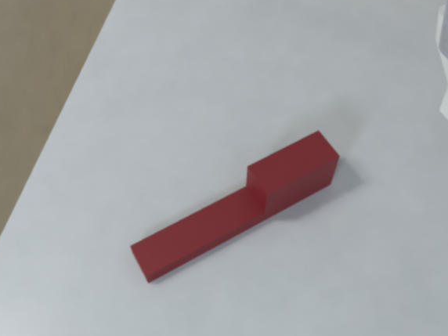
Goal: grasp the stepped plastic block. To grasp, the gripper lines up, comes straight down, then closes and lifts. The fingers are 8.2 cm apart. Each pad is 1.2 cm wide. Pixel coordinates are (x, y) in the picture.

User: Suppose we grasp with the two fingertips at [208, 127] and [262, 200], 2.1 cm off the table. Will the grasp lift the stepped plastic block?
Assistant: No.
